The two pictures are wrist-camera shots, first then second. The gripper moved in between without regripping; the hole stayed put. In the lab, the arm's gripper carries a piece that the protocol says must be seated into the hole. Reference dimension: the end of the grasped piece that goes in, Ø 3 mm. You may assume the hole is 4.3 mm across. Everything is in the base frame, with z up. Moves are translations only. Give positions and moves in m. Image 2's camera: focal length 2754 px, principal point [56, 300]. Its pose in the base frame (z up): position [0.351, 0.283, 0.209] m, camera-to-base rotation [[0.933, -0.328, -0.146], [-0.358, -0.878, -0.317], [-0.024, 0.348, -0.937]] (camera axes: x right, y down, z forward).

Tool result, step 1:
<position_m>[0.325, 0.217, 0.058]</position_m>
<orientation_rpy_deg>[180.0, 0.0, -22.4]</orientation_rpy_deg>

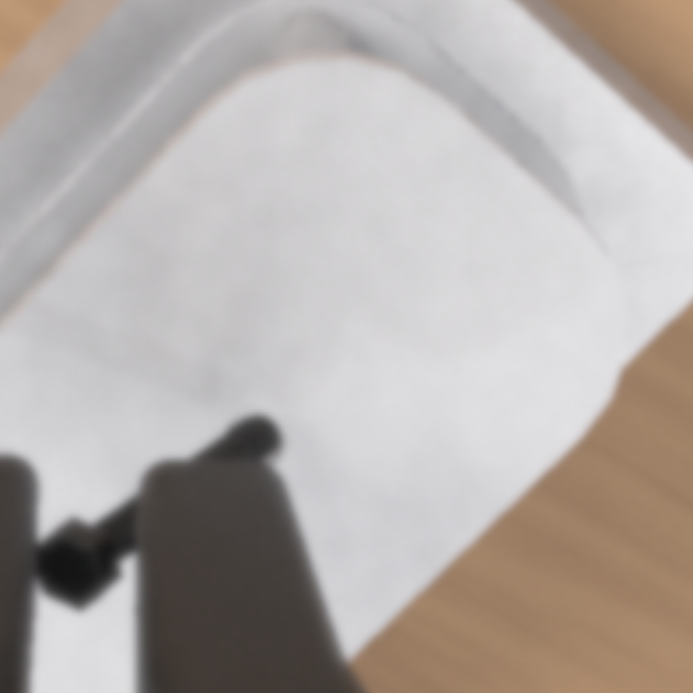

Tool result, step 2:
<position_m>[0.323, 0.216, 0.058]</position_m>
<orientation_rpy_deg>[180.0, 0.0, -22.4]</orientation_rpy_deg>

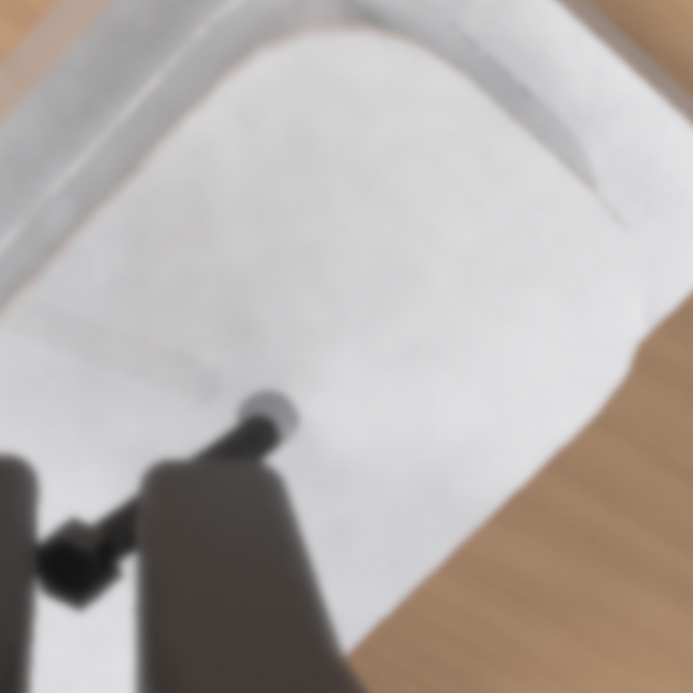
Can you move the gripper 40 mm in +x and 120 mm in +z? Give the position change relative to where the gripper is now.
[0.040, 0.000, 0.120]
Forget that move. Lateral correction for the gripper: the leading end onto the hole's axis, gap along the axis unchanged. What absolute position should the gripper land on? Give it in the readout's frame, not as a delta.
[0.323, 0.215, 0.058]
